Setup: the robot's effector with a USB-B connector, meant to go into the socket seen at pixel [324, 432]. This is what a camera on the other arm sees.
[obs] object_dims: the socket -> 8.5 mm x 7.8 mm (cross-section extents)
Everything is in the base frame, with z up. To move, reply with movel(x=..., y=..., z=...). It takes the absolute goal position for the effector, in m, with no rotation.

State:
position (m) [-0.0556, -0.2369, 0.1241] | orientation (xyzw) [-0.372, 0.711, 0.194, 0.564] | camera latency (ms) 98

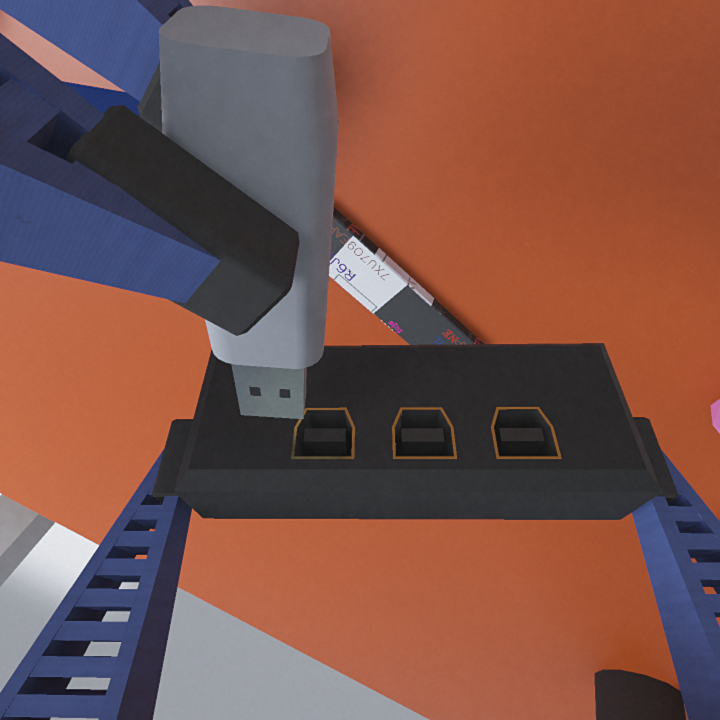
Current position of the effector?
[-0.0556, -0.2369, 0.1241]
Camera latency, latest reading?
98 ms
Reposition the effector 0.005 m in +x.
movel(x=-0.0506, y=-0.2369, z=0.1241)
